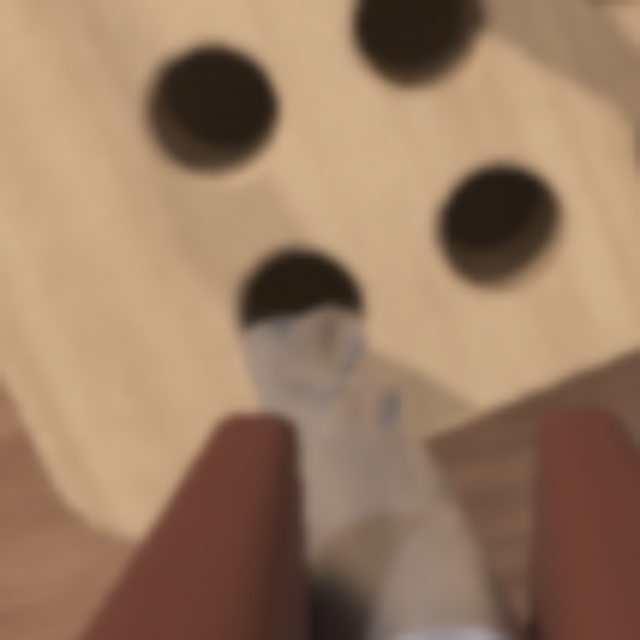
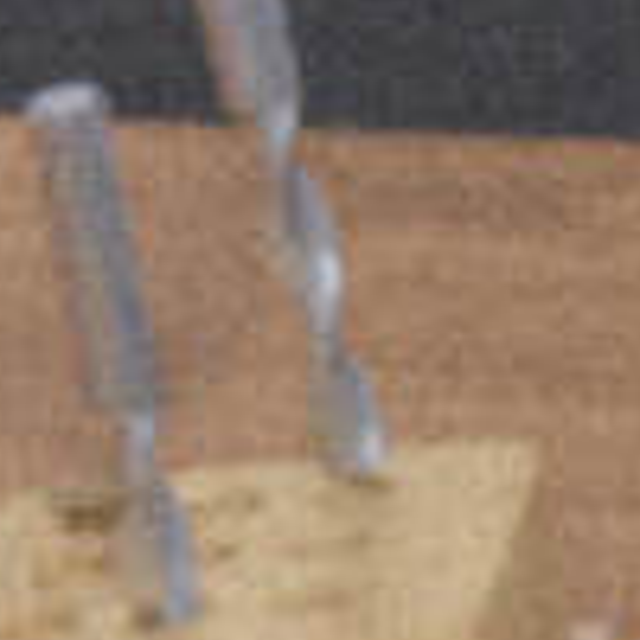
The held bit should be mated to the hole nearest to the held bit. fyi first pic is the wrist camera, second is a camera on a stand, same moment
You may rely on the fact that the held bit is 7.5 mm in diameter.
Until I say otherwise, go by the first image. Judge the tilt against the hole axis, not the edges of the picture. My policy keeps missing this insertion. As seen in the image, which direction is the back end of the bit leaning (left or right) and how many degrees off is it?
Right, 4 degrees
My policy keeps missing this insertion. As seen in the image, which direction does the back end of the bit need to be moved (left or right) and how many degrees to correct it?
Left, 4 degrees
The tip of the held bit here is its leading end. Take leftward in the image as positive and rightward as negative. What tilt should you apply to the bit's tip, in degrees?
-4°
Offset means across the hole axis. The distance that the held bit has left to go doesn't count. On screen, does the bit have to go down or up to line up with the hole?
Up
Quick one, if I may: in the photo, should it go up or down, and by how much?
Up, 1 mm
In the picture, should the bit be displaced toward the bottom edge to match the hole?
No
